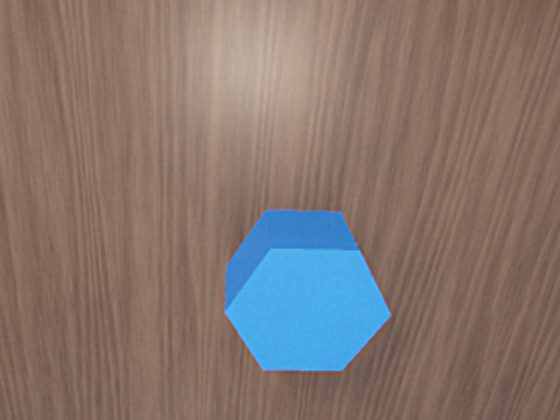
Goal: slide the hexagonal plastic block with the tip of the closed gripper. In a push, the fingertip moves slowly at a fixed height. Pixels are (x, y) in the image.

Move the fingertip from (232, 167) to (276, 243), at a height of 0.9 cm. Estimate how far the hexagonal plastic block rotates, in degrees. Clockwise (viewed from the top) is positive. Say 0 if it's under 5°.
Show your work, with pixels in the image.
In the image, it goes mostly down.
The center of mass is at (302, 288). Projected to the push's height, it's at (299, 276).
The push's line passes through the center of mass.
Pushing down, through the center of mass, slides it with almost no turn.
Answer: 0
